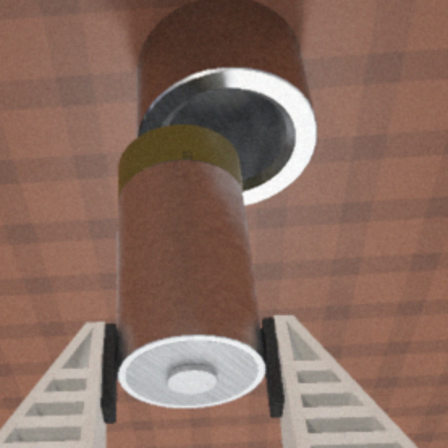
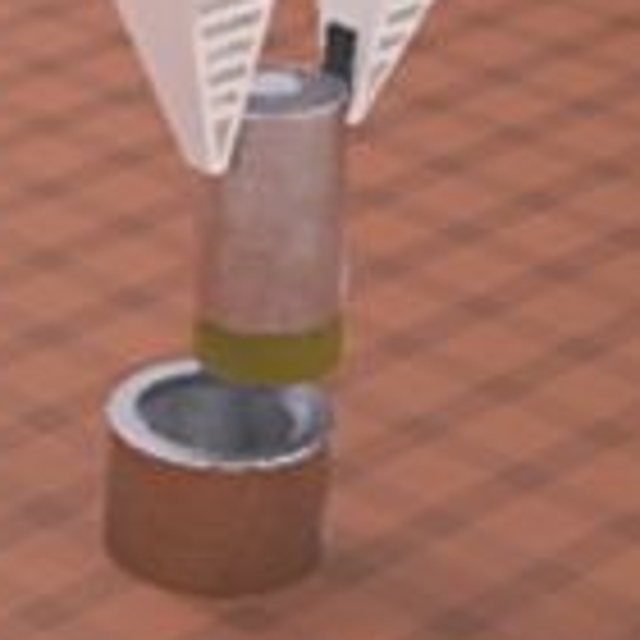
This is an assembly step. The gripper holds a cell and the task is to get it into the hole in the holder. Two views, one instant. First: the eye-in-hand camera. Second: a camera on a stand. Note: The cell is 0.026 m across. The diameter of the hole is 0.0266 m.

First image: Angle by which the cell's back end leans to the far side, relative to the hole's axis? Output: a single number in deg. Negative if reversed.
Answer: 3
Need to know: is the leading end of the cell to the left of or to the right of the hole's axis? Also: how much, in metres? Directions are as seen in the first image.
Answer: left, 0.0107 m
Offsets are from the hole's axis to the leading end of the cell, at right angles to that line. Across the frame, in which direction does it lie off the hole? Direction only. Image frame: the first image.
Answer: left
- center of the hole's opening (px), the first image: [226, 145]
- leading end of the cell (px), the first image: [178, 169]
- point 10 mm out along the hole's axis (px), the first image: [230, 177]
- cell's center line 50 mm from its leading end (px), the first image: [191, 376]
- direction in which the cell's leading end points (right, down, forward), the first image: [-0.03, -0.82, 0.57]
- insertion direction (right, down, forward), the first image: [-0.02, -0.79, 0.61]
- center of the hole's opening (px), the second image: [221, 410]
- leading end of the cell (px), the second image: [267, 356]
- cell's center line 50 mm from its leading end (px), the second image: [271, 89]
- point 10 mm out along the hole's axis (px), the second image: [224, 359]
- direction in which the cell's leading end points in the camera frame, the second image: [0.04, 0.90, 0.44]
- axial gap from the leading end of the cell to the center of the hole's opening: 0.0072 m
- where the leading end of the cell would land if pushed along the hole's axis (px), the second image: [265, 392]
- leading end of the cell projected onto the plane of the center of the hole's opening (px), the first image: [177, 146]
